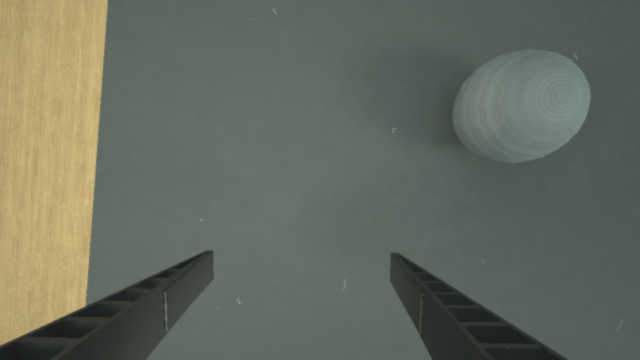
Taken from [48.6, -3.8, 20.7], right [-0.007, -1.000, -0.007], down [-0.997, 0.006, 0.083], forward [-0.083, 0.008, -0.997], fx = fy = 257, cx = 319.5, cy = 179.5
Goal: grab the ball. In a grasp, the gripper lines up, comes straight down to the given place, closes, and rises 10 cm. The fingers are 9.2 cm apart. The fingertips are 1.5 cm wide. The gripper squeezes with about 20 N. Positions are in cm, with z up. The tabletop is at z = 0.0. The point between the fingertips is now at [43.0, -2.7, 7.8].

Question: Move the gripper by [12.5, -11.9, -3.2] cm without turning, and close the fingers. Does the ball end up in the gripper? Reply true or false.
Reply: false
